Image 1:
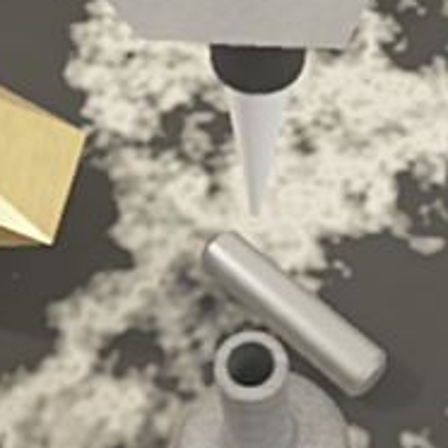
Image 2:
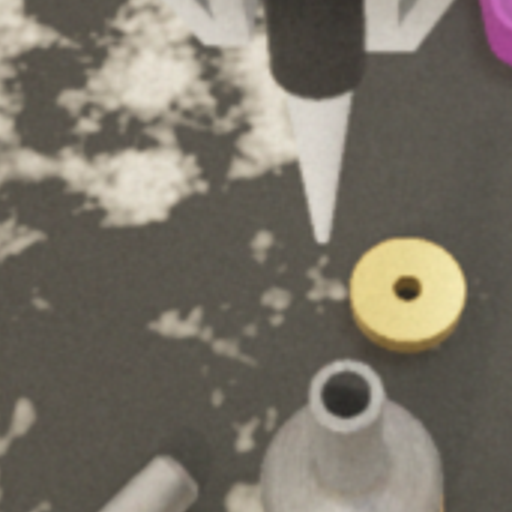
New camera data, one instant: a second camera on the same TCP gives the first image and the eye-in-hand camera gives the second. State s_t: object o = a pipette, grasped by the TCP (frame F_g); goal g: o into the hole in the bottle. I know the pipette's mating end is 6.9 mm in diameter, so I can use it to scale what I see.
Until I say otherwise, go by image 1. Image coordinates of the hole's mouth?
(250, 364)
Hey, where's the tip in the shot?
(255, 211)
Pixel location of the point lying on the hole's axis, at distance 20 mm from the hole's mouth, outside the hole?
(243, 307)
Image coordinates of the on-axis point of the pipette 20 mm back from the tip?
(257, 117)
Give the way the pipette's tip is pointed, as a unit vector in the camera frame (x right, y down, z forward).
[-0.06, 0.51, 0.86]
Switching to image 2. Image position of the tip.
(322, 237)
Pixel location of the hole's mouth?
(346, 394)
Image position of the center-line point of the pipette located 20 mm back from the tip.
(319, 131)
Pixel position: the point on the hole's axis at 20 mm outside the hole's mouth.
(342, 339)
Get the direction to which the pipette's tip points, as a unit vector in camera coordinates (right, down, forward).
[-0.03, 0.58, 0.81]
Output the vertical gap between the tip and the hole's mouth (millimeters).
42.6
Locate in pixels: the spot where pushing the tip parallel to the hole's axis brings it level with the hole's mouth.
(334, 377)
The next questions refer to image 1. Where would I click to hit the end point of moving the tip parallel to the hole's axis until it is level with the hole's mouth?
(268, 353)
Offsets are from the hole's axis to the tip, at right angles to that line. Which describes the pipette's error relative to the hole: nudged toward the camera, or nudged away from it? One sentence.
It's nudged away from the camera.
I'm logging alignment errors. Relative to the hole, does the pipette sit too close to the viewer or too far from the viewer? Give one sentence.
It sits too far from the viewer.
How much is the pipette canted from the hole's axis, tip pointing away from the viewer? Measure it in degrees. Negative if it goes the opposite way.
2
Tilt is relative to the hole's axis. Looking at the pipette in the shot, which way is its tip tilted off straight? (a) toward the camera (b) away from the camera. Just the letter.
b
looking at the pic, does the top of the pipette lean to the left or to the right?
right
